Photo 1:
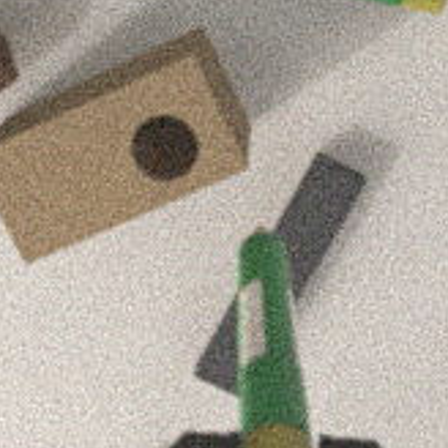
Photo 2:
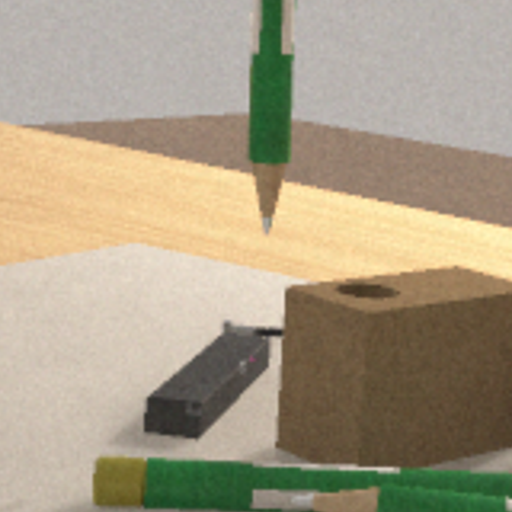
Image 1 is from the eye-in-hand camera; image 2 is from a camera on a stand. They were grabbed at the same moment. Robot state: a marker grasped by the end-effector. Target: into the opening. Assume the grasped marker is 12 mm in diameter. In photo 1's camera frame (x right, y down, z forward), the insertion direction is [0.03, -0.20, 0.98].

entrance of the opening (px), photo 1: (164, 148)
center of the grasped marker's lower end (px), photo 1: (260, 225)
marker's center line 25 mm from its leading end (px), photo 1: (262, 260)
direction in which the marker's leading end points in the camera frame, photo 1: [0.00, -0.19, 0.98]
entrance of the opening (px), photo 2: (367, 291)
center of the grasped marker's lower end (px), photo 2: (266, 235)
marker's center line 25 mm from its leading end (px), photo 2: (269, 147)
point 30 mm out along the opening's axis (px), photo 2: (374, 183)
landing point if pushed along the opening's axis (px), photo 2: (264, 277)
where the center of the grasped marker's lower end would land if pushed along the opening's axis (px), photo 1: (260, 210)

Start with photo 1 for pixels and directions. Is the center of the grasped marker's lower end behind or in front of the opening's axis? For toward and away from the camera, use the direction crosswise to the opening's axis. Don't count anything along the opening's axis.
behind

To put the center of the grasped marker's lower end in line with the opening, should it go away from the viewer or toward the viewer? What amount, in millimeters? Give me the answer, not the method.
13 mm toward

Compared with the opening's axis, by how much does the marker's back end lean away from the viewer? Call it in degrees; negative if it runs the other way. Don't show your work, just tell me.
-1

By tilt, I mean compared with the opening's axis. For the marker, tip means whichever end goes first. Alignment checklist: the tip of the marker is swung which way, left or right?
left

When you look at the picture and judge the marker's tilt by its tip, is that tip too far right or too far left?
The tip is too far left.

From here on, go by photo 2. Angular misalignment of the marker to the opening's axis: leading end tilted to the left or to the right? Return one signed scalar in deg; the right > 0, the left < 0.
2

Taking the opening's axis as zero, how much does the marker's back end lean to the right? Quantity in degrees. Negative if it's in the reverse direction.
-2
